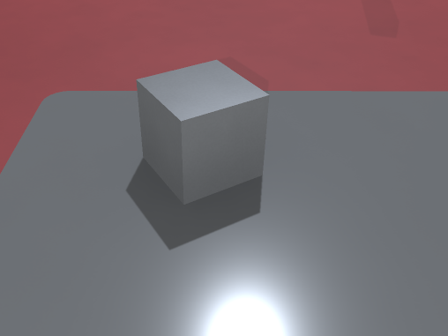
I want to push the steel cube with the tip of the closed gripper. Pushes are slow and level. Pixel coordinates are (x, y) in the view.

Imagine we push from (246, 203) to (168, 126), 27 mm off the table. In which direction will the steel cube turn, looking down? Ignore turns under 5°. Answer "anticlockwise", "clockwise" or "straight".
clockwise
